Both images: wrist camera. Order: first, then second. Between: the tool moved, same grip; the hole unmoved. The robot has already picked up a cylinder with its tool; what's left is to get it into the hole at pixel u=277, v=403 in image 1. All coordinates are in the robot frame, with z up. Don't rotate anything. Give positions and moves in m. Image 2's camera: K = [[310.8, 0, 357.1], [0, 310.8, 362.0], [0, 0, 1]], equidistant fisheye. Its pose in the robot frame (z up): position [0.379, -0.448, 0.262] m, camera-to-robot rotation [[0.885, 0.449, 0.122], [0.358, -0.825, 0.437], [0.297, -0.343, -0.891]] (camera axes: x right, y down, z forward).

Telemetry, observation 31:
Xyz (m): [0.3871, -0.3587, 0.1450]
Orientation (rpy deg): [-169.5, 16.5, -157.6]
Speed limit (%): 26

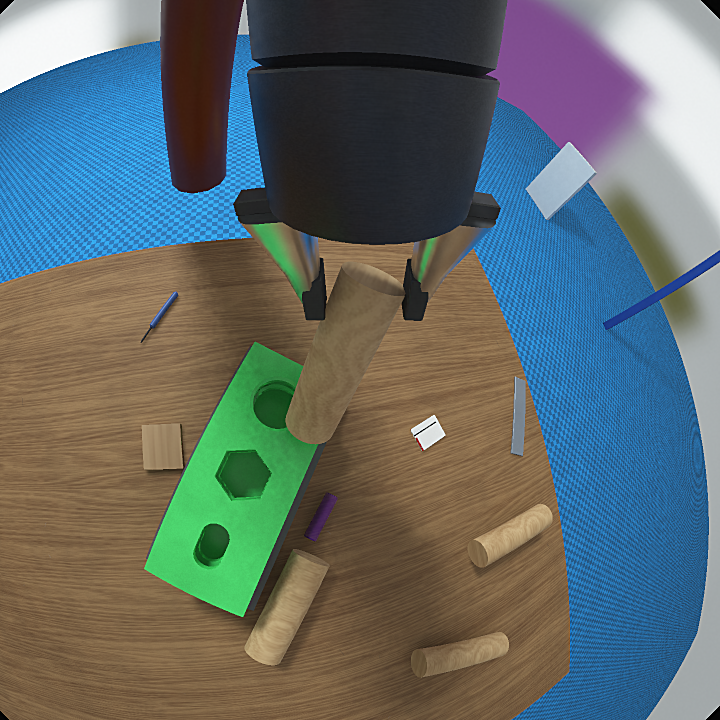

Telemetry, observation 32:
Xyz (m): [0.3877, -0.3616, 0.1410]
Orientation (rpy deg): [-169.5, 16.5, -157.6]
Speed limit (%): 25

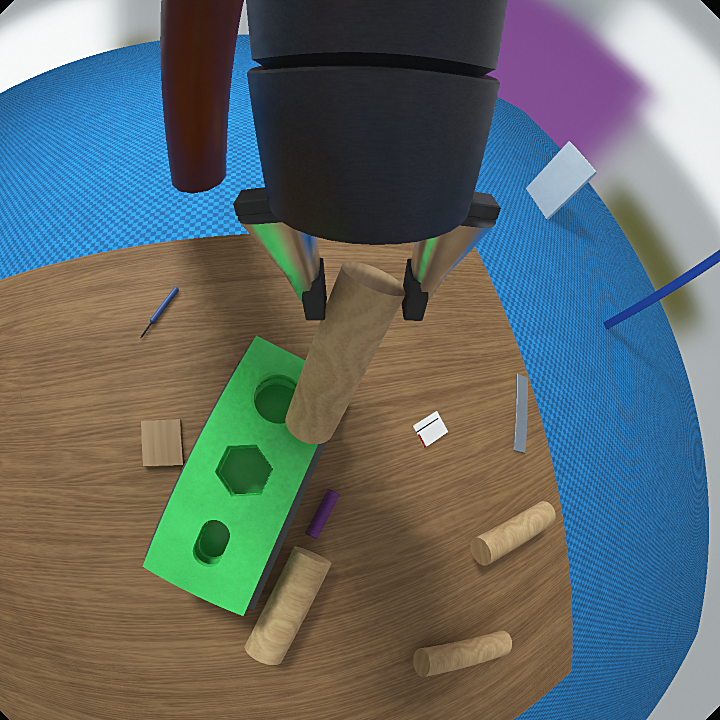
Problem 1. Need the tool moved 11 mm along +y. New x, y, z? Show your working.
Now at [0.3877, -0.3616, 0.1410]
Move by [0.0000, 0.0110, 0.0000]
x: 0.3877 + 0.0000 = 0.3877
y: -0.3616 + 0.0110 = -0.3506
z: 0.1410 + 0.0000 = 0.1410
Answer: [0.3877, -0.3506, 0.1410]

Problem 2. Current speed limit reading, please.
25%
